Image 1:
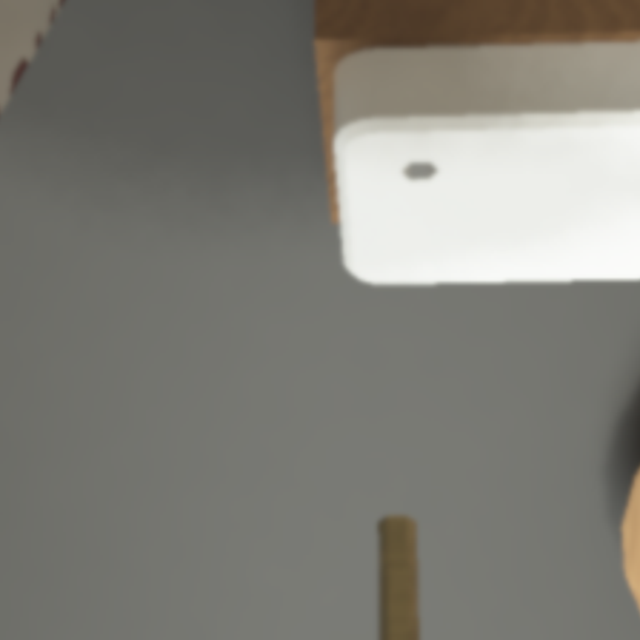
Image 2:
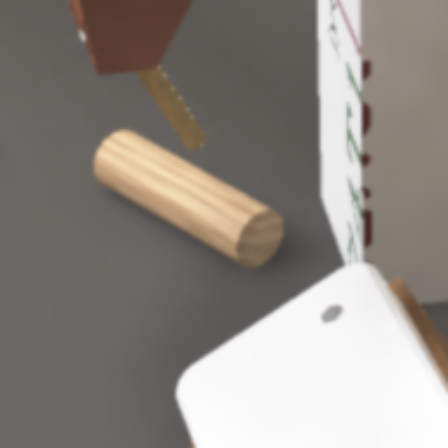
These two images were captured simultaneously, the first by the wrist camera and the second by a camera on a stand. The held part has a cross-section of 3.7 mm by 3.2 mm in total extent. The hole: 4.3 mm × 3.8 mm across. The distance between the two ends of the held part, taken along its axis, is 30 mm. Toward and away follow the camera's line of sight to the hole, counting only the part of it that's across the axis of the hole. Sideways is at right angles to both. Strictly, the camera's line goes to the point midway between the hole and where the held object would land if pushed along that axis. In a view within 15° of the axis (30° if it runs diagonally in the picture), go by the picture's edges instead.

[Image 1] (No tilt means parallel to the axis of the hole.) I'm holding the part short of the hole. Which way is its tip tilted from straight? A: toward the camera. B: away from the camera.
B
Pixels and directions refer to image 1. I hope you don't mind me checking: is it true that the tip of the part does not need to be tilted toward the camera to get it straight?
No
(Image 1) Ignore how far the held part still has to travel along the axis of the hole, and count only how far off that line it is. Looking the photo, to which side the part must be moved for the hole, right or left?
Right
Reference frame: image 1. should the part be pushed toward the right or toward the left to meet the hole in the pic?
toward the right
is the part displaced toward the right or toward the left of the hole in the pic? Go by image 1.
toward the left
